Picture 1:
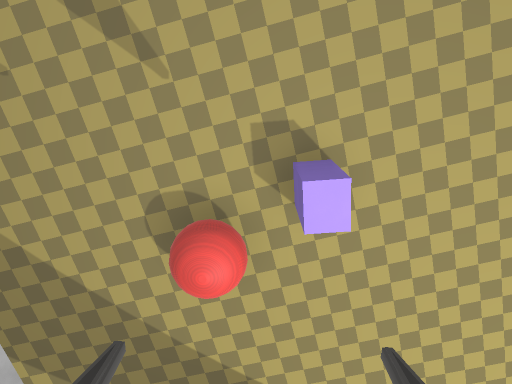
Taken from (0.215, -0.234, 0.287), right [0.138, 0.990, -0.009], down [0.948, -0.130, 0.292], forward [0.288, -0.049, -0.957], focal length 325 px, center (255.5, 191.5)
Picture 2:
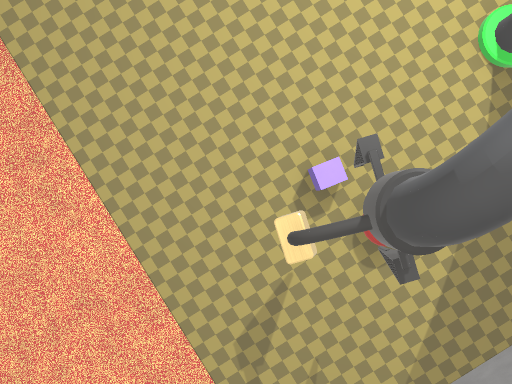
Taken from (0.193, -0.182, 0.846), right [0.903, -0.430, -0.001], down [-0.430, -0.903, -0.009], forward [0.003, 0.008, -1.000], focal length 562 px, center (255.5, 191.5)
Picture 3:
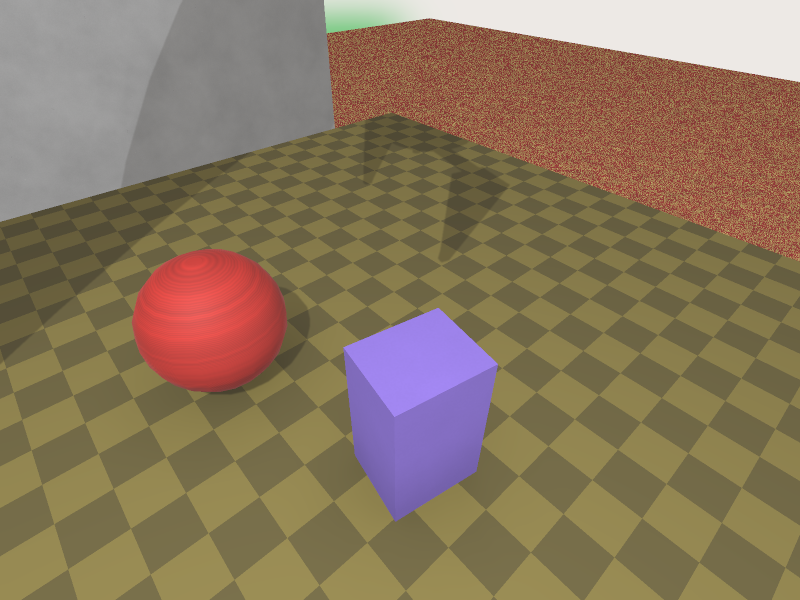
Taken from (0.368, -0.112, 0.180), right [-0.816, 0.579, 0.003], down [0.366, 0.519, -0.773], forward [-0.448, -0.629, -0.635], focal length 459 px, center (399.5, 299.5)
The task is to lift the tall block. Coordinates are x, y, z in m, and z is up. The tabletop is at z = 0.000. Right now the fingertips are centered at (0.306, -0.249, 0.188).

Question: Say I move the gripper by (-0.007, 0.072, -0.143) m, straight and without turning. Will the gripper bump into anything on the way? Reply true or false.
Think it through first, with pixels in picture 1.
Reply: Path of the gripper's tip: (253, 349) to (346, 193)
Height above the table: 0.188 m to 0.045 m
Nothing is in the way.
Answer: false
